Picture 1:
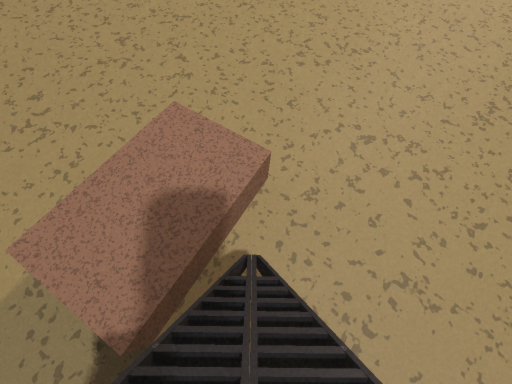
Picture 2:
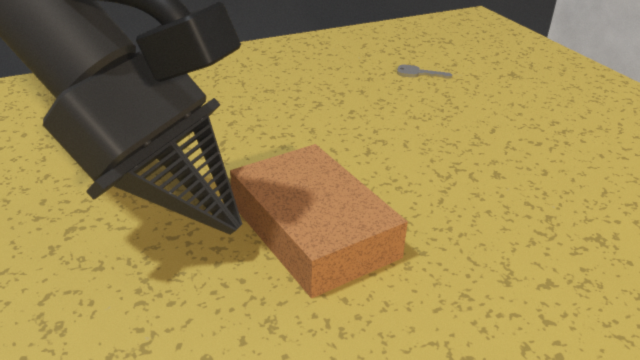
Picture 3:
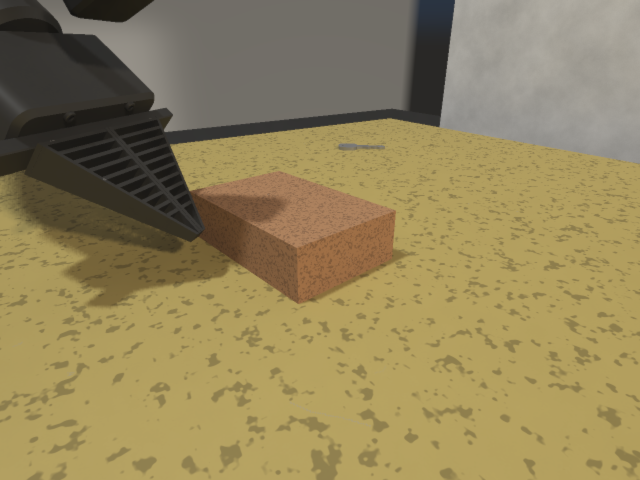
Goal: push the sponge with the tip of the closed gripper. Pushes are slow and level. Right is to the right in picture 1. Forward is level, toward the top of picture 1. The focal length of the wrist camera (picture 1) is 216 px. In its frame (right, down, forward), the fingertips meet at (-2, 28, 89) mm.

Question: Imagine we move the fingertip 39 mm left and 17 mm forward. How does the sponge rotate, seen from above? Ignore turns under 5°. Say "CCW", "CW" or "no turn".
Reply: CW

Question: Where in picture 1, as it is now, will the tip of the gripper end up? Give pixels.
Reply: (163, 219)

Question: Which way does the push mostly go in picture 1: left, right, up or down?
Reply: left

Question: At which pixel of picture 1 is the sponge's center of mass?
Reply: (165, 206)

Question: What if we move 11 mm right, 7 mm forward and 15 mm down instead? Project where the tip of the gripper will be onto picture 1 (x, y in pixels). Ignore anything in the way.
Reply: (273, 249)
